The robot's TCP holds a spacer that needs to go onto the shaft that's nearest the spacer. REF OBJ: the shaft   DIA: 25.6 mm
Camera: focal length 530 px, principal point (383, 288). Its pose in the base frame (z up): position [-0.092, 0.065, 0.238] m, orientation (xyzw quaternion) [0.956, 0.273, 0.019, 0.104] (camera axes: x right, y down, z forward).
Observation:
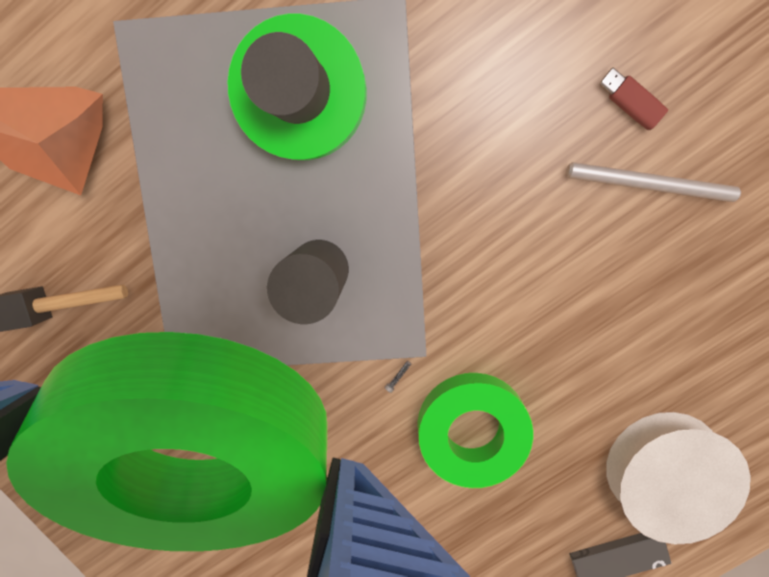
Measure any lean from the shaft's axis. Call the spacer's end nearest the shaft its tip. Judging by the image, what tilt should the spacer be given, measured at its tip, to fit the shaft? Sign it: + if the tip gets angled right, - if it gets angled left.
4.7°
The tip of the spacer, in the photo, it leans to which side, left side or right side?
left
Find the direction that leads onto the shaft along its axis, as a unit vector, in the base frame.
[0.00, 0.00, -1.00]
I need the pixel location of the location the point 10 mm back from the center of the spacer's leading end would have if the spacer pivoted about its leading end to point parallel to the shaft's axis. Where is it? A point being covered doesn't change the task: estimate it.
(170, 450)
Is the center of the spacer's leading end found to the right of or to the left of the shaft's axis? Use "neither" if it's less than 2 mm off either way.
Left
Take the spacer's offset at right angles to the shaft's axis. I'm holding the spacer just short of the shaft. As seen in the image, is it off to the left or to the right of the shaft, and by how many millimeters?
To the left, 6.8 mm
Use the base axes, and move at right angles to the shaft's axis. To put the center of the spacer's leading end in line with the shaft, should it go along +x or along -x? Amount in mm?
+x, 1.9 mm
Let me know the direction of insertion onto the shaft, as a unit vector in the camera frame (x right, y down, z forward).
[0.02, -0.21, 0.98]
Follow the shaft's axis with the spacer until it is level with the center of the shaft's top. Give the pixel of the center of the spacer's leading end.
(284, 310)
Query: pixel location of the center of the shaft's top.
(302, 289)
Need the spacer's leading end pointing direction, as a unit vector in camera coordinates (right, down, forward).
[-0.07, -0.67, 0.74]
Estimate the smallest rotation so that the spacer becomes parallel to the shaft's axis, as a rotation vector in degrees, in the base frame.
[-23, -20, 0]
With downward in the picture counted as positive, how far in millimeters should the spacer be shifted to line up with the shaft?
-7.4 mm
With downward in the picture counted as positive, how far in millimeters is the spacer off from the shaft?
+7.4 mm
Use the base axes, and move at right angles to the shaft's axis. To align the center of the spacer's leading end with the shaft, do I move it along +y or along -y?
+y
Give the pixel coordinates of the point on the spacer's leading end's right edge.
(326, 415)
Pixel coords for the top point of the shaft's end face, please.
(301, 254)
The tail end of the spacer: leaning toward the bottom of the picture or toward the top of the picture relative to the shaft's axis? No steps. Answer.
Down
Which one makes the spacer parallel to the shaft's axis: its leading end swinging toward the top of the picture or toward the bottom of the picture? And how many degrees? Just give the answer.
Down, 29.7°
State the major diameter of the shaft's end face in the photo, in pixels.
73 px
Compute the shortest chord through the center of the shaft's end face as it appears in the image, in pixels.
69 px
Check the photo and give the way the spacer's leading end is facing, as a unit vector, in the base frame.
[-0.33, 0.38, -0.86]
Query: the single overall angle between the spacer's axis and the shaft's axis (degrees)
30.2°
